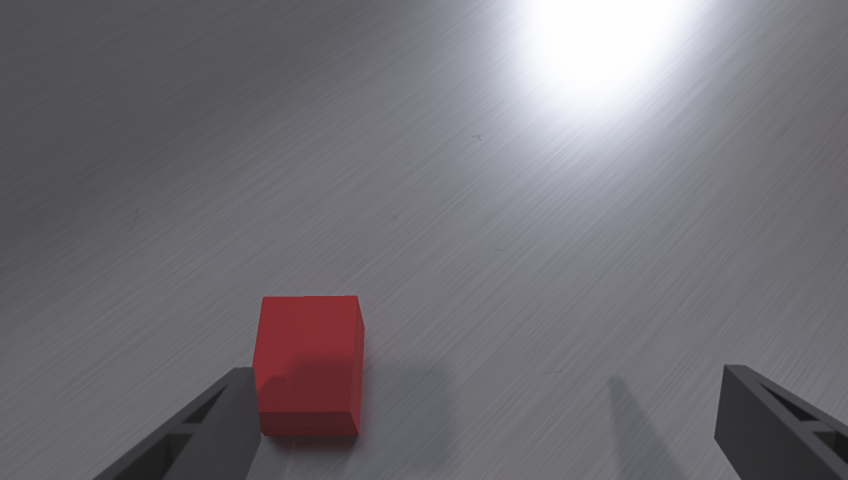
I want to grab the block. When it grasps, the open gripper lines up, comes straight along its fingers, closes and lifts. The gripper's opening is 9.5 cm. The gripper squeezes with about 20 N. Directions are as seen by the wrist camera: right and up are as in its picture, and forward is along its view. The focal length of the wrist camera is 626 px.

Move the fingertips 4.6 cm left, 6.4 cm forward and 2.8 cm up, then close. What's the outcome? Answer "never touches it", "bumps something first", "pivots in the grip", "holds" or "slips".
never touches it

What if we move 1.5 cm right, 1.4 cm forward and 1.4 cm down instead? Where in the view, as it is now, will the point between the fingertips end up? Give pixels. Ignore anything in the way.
[544, 448]

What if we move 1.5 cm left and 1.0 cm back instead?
[411, 416]

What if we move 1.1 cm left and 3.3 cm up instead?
[434, 241]

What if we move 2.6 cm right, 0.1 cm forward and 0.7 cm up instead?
[608, 370]

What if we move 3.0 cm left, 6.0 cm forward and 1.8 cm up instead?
[366, 291]
